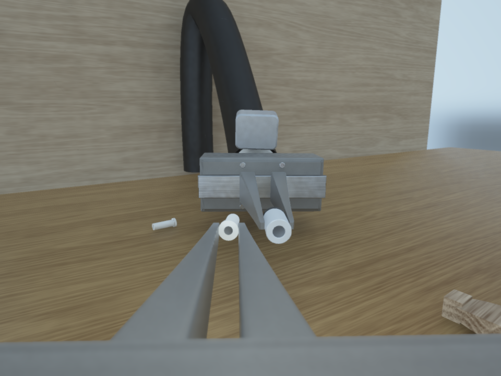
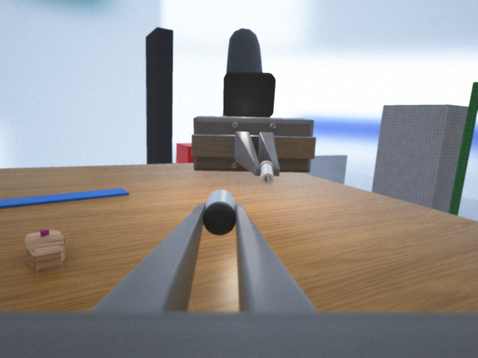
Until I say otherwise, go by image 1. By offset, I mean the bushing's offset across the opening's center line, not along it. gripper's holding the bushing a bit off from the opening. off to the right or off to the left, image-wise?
to the left
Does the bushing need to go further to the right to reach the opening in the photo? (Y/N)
Y
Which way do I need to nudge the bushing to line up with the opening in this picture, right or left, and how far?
Right, 21.7 mm
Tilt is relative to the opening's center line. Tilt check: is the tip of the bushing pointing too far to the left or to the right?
right
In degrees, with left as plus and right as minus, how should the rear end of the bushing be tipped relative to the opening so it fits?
-3°
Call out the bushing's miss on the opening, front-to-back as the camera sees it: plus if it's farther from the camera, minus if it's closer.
-14.4 mm
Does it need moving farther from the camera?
Yes.
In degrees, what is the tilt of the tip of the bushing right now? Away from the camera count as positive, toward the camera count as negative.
+7°
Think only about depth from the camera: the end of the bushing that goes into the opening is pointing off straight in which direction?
Away from the camera
